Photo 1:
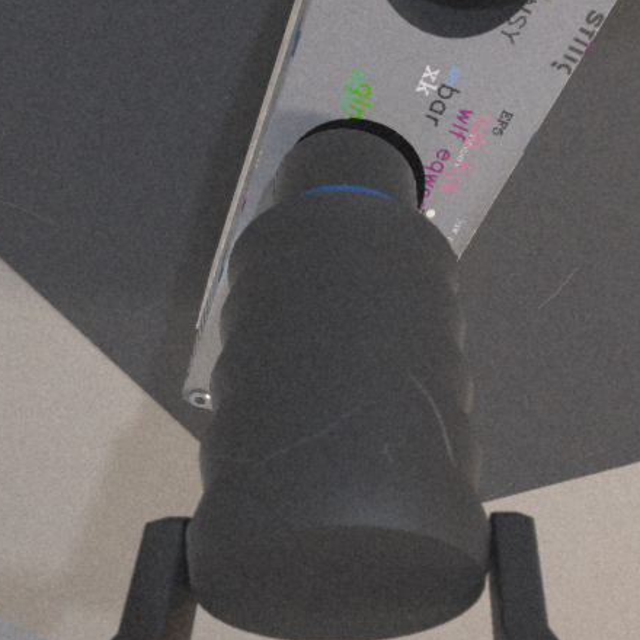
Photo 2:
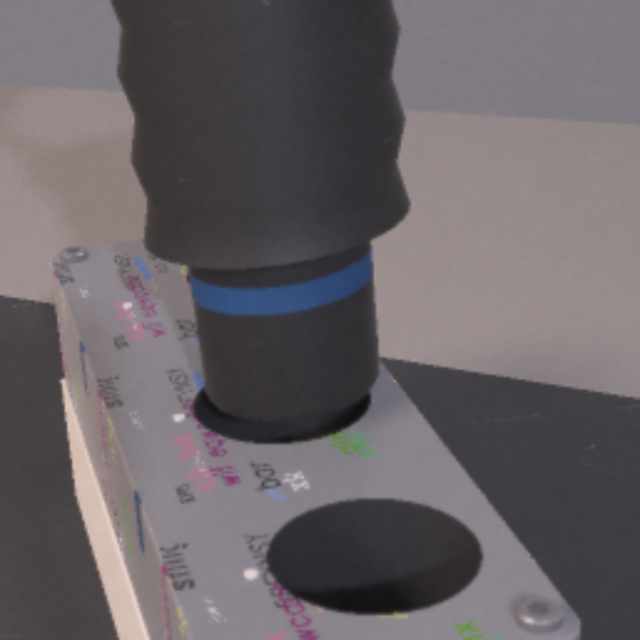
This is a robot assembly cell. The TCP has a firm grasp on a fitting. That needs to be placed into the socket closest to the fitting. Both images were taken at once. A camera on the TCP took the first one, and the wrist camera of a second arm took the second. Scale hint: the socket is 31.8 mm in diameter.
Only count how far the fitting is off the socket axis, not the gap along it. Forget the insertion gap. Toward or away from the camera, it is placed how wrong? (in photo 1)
Too much toward the camera
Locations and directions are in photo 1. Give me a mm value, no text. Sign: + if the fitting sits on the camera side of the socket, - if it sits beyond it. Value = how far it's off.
0.9
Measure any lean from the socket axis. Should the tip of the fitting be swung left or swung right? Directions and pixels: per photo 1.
It should be swung right.
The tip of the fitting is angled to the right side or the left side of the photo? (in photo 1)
It is angled to the left side.
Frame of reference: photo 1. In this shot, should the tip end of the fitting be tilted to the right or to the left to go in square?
It should be tilted to the right.
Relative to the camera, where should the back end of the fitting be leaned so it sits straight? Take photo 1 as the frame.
Toward the camera
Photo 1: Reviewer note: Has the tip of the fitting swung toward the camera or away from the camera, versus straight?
The tip has swung 4° toward the camera.
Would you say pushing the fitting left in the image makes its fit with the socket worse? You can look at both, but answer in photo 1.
Yes
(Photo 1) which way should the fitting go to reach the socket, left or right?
right
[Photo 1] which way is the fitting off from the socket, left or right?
left
